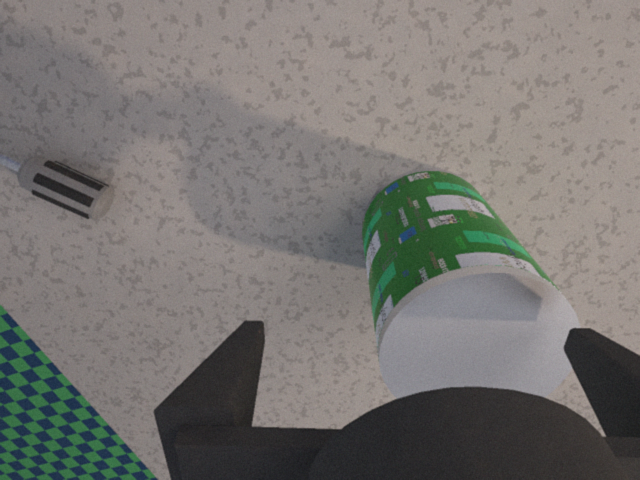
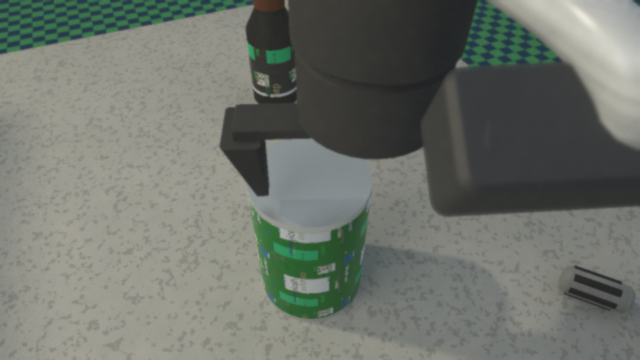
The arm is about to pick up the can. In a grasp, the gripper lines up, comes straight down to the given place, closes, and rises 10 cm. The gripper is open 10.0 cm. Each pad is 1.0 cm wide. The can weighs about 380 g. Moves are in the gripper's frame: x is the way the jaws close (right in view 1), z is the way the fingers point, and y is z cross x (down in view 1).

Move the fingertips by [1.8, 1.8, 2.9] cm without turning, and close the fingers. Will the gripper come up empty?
No

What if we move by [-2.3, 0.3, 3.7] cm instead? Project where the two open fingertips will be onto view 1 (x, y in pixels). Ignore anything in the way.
[223, 276] and [464, 281]

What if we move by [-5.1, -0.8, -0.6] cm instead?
[98, 322] and [417, 329]
